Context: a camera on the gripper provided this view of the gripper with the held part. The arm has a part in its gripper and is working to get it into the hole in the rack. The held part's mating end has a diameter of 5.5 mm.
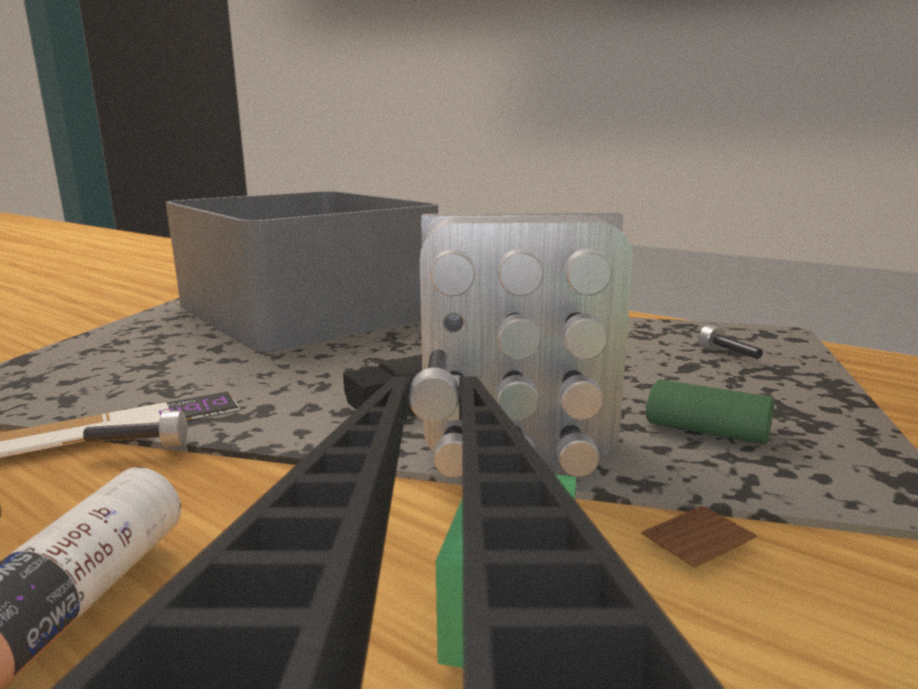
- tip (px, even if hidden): [438, 357]
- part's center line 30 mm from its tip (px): [434, 394]
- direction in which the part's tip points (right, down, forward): [0.01, -0.31, 0.95]
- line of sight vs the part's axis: 19°
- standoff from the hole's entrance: 16.3 mm
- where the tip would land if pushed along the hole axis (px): [440, 341]
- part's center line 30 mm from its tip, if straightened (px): [434, 394]
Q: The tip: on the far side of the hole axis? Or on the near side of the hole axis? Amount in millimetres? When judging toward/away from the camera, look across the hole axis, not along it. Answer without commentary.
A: far side, 6.2 mm
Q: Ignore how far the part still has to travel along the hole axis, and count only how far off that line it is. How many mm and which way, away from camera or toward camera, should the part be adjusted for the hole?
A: 6.2 mm toward the camera.
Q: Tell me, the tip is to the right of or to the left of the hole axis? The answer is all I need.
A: left
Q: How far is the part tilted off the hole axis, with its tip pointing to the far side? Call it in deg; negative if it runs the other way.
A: 0
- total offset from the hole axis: 7.4 mm
